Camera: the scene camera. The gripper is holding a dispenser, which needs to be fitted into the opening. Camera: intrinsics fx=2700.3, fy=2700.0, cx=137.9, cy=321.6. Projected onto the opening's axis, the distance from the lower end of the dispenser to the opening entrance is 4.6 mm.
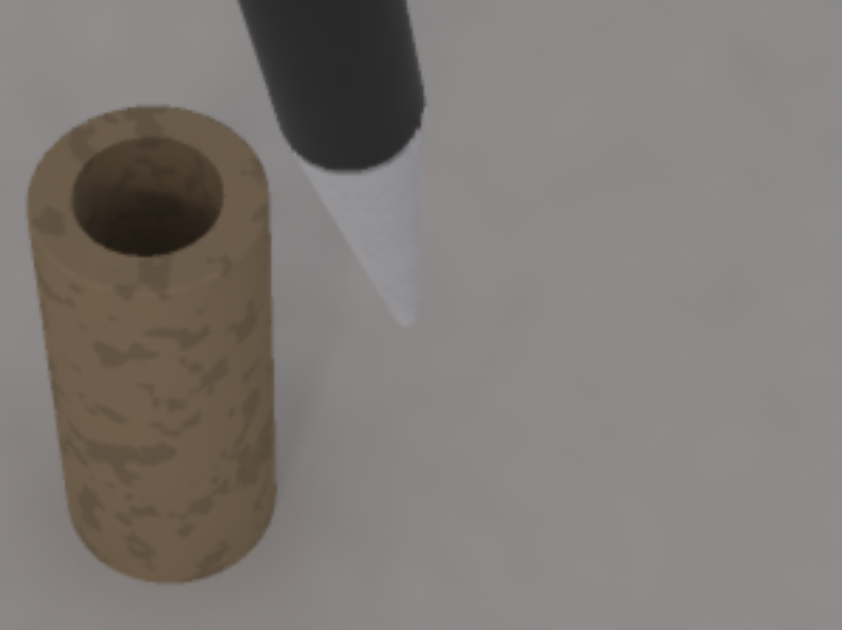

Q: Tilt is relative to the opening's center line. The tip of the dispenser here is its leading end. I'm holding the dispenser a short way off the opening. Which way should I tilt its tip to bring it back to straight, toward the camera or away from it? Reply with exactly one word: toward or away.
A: toward
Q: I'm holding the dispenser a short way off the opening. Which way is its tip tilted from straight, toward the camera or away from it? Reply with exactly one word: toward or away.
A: away
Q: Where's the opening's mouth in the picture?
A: (147, 195)
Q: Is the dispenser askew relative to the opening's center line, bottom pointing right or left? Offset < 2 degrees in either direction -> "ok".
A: Right
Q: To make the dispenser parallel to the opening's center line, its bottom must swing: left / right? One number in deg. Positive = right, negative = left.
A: -7.2
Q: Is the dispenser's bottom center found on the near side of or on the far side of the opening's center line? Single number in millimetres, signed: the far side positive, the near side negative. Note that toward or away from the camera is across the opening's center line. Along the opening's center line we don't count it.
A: -17.8
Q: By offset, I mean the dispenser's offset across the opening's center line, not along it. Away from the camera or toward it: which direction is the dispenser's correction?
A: Away from the camera.
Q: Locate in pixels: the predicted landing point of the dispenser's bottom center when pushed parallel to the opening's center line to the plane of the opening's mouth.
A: (405, 345)
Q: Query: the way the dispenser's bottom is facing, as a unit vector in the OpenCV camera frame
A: [0.18, 0.33, 0.93]
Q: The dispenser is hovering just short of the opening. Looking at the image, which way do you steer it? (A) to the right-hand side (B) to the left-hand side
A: B
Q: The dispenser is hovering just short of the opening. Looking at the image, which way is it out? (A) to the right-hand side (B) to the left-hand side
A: A
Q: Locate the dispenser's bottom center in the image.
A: (406, 314)
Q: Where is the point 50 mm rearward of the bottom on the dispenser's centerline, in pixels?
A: (344, 80)
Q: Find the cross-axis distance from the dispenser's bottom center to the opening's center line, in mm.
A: 29.3 mm
